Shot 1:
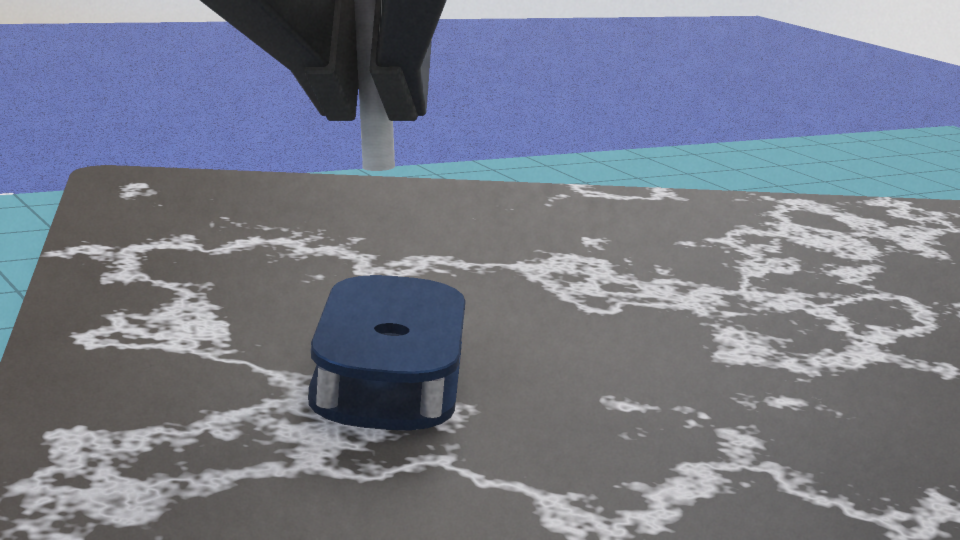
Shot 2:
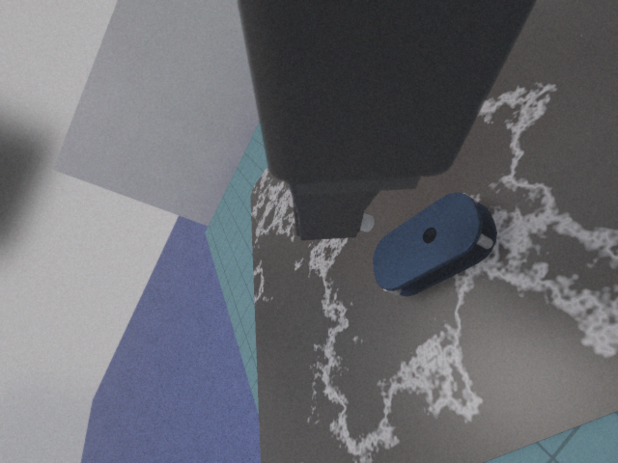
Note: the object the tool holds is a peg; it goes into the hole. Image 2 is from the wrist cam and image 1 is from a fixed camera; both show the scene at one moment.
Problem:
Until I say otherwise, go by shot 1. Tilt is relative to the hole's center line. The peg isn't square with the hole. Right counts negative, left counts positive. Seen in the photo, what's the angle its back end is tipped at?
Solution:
6.4°
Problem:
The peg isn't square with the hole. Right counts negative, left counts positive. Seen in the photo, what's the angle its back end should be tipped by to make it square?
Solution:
-6.4°
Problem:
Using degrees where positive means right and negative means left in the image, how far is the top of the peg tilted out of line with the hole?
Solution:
-6.4°
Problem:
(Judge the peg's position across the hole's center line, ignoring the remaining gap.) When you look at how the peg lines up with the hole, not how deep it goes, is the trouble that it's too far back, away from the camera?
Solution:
Yes
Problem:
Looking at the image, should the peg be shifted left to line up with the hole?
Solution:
No
